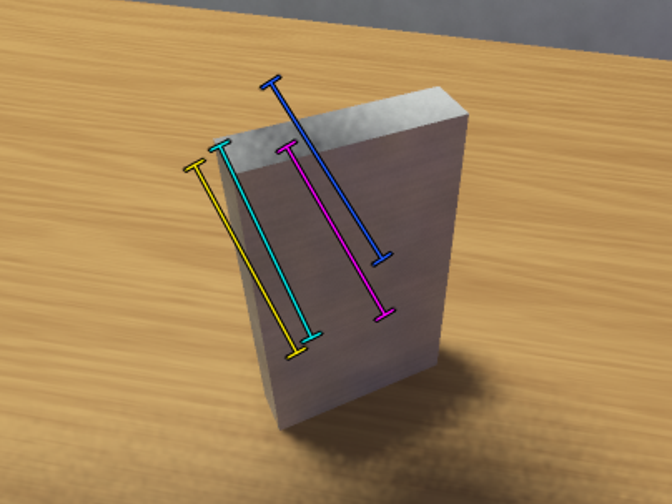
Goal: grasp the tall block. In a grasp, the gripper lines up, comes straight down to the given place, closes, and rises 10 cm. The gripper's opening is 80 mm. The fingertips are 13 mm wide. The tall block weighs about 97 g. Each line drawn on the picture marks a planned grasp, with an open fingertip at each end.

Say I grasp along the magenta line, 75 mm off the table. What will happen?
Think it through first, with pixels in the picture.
Open fingertips: (286, 146) and (384, 314)
Way in: clear.
The fingers overlap it by 35 mm from their tips.
Width at the pads: 17 mm
Once gripped, the pads press on it head-on.
Weight: about 97 g
Center of mass: (350, 277), 4 mm horizontally from the middle of where it's gripped
The pads can hold that.
Answer: It's held firmly, and lifts cleanly.
